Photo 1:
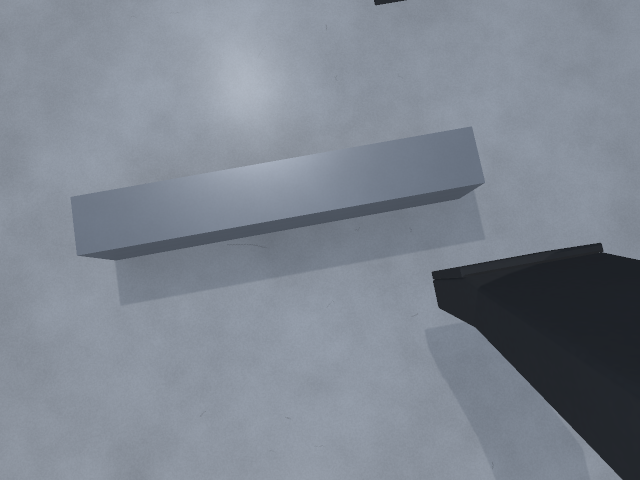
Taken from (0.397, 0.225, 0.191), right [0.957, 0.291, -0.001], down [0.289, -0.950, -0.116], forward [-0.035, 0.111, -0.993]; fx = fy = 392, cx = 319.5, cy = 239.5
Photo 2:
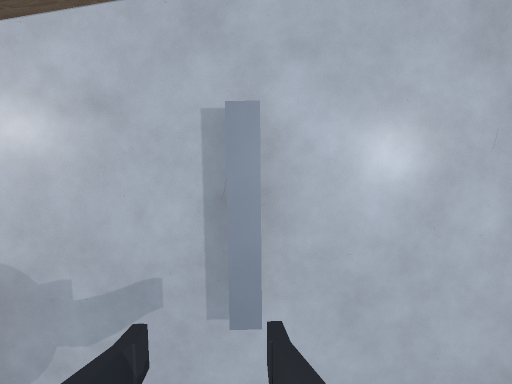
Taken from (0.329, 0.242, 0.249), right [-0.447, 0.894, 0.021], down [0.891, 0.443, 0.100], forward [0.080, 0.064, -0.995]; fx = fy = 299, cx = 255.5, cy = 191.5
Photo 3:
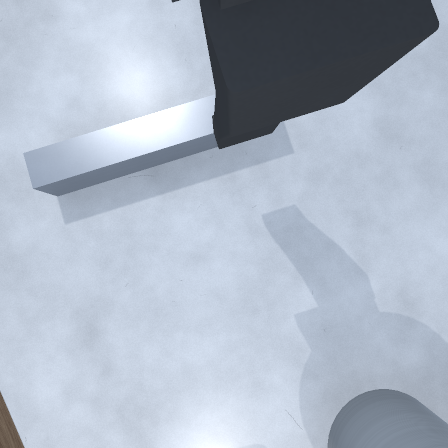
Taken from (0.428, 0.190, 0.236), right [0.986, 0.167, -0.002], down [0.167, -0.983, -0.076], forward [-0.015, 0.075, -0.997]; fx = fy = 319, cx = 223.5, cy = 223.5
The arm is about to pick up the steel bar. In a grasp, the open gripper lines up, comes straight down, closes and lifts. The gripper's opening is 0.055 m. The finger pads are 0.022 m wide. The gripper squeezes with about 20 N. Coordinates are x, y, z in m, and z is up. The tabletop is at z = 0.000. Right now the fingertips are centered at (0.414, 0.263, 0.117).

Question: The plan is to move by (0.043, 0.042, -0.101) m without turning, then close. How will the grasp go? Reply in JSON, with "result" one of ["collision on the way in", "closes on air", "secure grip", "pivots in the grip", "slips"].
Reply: {"result": "closes on air"}

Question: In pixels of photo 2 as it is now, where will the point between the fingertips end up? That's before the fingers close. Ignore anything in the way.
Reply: (248, 335)

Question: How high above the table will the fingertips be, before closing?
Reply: 0.016 m

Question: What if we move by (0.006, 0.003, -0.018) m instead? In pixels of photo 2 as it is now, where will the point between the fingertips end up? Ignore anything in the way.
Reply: (213, 336)

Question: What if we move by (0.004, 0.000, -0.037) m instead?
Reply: (214, 311)

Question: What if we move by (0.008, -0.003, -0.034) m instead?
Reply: (206, 319)

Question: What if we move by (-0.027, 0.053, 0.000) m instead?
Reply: (334, 341)

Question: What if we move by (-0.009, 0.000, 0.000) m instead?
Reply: (216, 328)

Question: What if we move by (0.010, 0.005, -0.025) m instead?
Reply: (214, 335)

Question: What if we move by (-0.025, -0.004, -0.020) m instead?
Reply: (227, 278)
